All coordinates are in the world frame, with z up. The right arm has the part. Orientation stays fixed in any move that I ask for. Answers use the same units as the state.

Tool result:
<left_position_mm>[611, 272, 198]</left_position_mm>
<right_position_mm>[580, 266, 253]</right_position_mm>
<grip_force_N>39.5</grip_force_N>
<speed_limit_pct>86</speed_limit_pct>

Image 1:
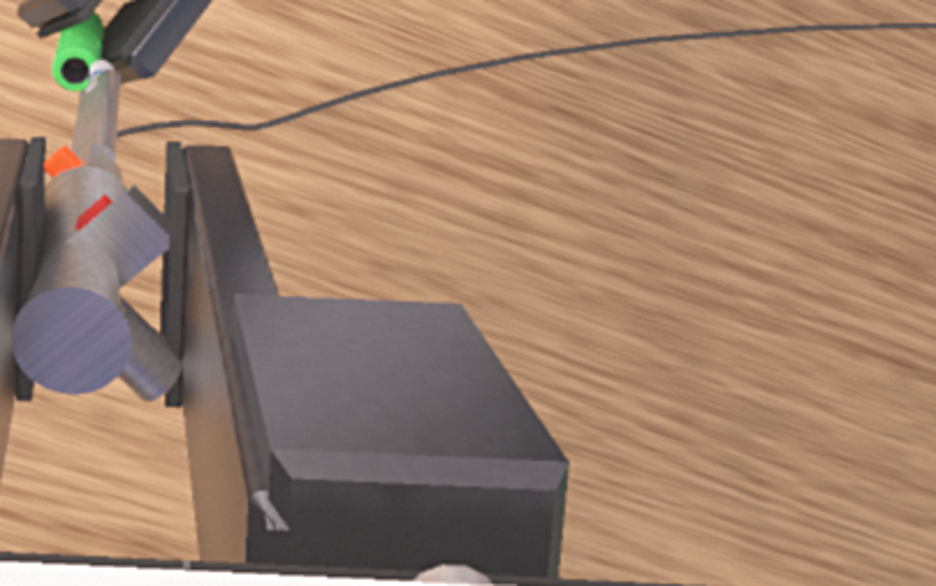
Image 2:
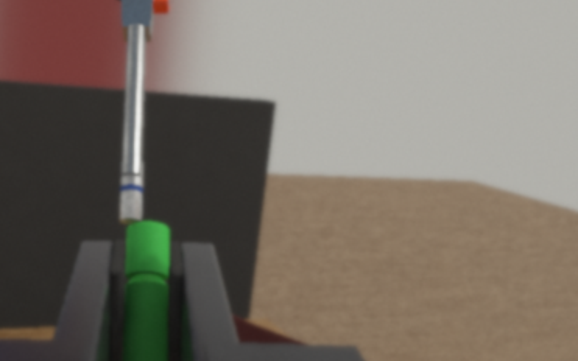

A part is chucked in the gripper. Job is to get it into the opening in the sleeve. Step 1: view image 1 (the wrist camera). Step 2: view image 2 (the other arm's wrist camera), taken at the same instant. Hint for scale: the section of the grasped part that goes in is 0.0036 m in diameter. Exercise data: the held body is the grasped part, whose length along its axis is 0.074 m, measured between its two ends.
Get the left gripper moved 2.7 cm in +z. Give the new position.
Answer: [611, 272, 225]
